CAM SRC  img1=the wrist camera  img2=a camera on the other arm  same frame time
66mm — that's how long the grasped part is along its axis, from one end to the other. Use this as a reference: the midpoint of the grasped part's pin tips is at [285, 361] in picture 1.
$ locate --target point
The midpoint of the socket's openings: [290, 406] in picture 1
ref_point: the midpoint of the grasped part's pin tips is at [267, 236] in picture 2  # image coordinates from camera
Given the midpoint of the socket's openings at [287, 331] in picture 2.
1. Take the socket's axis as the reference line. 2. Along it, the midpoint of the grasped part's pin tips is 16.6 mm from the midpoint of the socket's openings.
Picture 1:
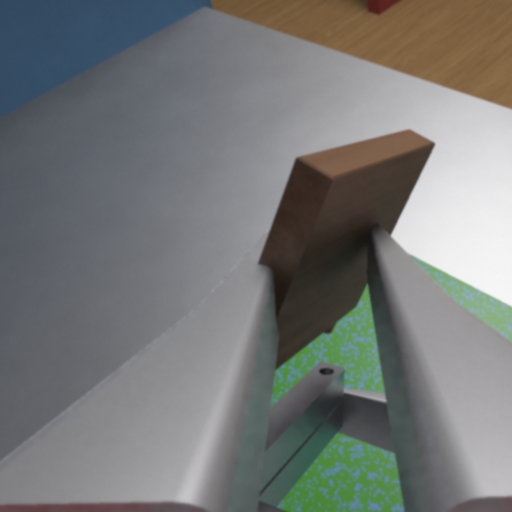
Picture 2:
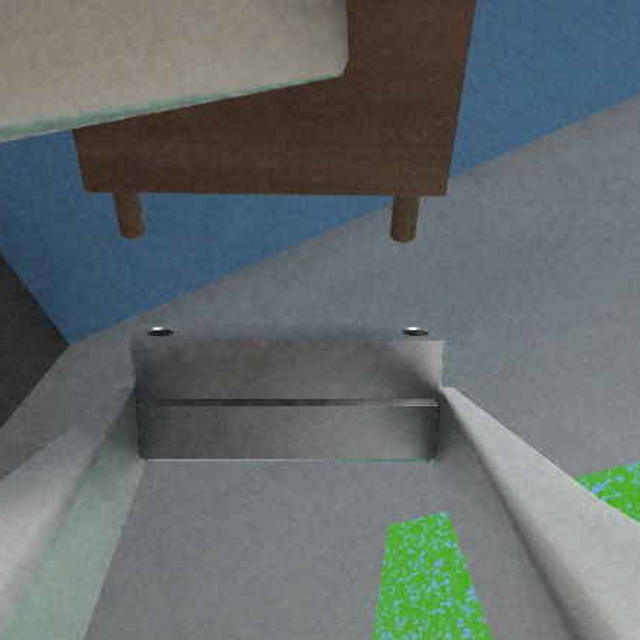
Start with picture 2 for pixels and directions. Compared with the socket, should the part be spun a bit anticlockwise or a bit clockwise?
anticlockwise
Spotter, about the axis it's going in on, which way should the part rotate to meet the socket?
Counterclockwise
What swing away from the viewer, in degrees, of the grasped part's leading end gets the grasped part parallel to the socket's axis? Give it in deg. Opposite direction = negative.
-22
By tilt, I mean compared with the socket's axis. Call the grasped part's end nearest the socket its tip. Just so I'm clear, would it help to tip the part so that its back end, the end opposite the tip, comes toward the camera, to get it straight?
No
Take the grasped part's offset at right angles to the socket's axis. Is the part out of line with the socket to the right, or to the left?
left
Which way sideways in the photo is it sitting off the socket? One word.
left
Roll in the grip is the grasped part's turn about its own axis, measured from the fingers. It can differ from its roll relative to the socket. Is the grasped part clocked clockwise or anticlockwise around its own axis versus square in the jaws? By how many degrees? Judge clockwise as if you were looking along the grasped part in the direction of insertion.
32° clockwise
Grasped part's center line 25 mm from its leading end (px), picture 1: [315, 291]
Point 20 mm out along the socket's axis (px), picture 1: [290, 345]
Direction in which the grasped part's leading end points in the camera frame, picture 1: [-0.35, 0.80, 0.49]
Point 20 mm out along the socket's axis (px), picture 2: [287, 215]
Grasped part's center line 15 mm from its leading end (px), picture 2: [264, 151]
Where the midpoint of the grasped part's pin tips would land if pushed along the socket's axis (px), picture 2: [268, 332]
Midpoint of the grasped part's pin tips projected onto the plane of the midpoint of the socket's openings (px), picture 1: [285, 412]
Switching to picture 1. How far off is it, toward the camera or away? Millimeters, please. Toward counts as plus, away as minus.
+3 mm
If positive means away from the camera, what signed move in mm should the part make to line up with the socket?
+3 mm
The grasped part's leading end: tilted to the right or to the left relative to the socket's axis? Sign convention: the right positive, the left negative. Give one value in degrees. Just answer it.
-18
